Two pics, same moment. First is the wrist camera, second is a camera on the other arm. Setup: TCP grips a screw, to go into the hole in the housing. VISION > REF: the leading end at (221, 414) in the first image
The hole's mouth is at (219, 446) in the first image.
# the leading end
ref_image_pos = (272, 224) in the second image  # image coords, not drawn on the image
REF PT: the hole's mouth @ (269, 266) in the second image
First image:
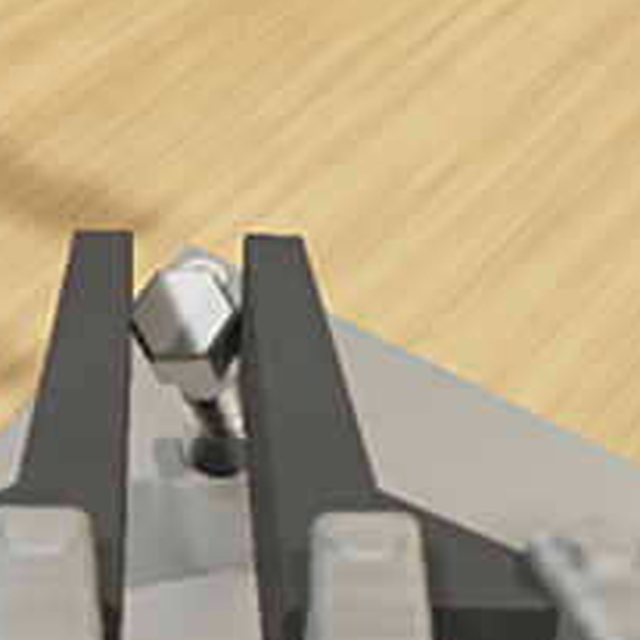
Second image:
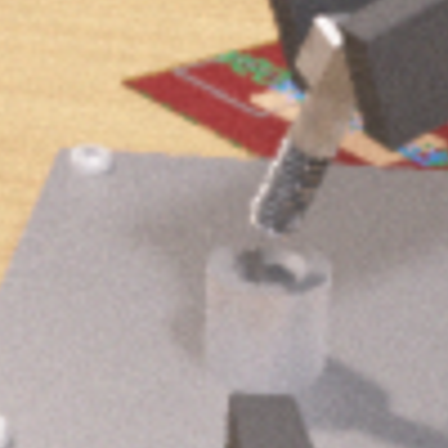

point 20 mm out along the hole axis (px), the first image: (229, 317)
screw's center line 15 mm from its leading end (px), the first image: (197, 354)
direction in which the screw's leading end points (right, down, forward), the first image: [0.16, 0.39, 0.91]
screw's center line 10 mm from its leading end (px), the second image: (308, 149)
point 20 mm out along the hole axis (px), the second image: (278, 101)
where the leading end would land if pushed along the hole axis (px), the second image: (269, 267)
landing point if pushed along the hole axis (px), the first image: (219, 446)

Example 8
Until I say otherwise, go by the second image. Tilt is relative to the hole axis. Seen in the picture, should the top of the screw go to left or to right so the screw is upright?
left

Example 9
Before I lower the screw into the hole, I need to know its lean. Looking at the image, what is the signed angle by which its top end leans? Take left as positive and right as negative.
-21°

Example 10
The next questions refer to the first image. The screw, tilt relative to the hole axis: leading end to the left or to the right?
right

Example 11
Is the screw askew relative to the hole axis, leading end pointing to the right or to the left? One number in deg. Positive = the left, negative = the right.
-10

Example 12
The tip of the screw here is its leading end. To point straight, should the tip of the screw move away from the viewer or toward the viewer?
toward
